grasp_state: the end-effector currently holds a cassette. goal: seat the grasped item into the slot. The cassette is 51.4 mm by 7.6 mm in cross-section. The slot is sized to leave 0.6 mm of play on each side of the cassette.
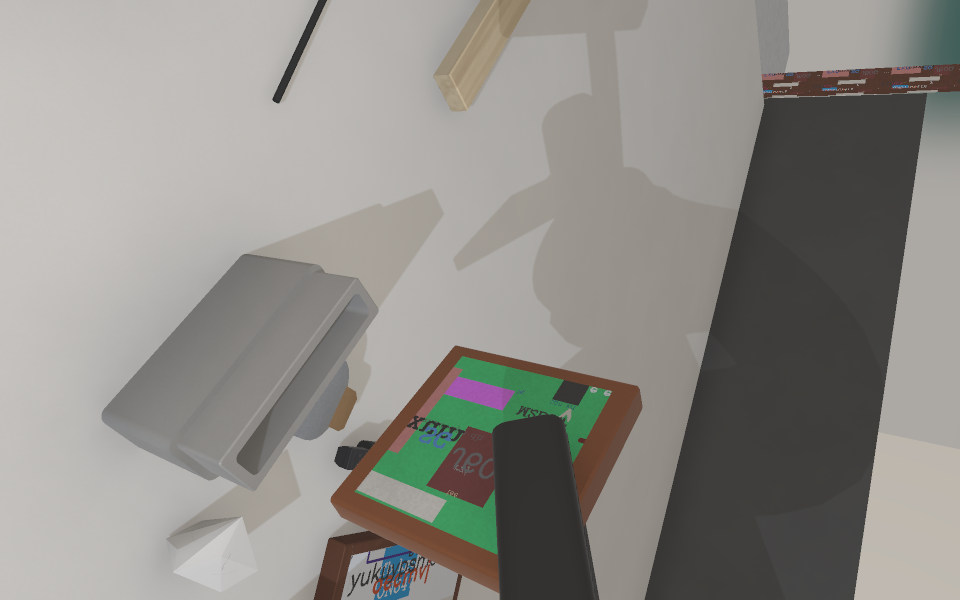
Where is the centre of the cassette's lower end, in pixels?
(402, 423)
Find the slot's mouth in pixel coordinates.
(309, 378)
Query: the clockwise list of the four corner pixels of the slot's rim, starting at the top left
(356, 291), (371, 311), (255, 477), (233, 459)
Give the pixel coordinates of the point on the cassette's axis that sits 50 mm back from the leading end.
(589, 485)
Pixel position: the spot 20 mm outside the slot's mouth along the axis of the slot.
(367, 395)
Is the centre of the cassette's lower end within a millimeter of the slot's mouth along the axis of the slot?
No
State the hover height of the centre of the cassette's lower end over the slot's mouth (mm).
26 mm
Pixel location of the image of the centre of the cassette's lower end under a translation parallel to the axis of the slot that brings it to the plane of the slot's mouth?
(327, 399)
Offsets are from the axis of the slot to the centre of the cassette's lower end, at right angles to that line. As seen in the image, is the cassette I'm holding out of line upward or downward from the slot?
downward
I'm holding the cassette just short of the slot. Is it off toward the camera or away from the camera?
It's off away from the camera.
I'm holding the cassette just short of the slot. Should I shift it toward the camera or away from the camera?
I should shift it toward the camera.
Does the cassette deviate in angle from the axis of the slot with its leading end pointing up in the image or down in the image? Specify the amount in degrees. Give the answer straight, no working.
Up, 1°
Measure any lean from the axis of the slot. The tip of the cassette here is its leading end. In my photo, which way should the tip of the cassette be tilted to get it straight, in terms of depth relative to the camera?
Toward the camera
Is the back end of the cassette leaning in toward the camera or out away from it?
toward
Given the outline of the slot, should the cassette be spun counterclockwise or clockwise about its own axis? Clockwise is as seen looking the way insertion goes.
Counterclockwise
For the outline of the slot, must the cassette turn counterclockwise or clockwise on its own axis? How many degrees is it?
Counterclockwise, 10°
